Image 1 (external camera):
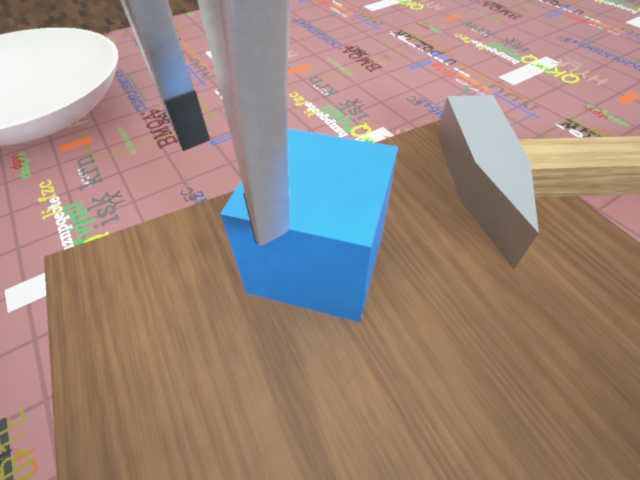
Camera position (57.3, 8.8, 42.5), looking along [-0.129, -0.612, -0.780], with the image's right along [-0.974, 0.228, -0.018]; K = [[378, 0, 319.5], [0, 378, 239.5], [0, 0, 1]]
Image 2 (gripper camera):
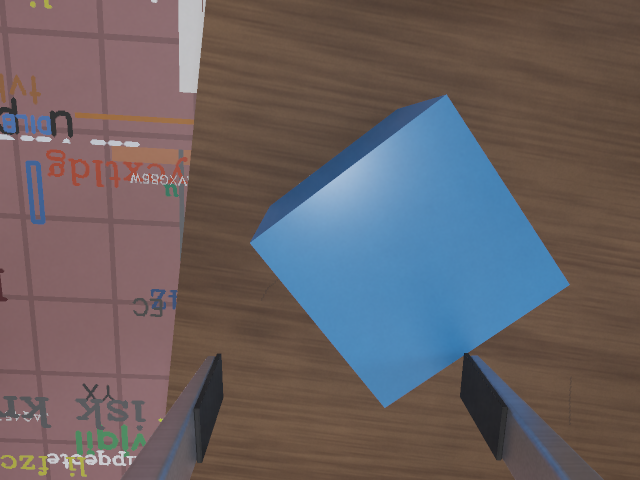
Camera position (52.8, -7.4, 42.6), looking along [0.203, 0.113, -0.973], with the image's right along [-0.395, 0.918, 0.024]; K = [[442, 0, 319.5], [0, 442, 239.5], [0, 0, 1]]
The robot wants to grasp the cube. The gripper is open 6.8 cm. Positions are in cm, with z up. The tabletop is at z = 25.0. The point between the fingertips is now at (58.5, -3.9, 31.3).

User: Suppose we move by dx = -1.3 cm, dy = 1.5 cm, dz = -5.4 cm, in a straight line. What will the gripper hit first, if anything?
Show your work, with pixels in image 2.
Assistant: Path of the gripper's tip: (342, 375) to (381, 289)
Height above the table: 6.3 cm to 0.8 cm
After 0.1 cm, a finger hits the cube at (466, 352).
Answer: The cube

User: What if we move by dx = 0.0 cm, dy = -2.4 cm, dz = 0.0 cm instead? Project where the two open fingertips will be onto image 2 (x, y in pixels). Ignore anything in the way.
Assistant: (139, 345) and (385, 344)

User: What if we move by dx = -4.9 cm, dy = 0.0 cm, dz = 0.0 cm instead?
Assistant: (289, 217) and (547, 219)

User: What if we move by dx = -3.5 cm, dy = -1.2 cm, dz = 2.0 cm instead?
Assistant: (211, 271) and (519, 272)

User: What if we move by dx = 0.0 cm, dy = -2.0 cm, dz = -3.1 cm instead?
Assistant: (185, 307) and (381, 307)

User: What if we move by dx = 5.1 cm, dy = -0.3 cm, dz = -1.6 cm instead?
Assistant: (170, 473) and (370, 471)

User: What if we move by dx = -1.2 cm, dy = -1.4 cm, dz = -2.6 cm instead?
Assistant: (209, 288) and (414, 289)
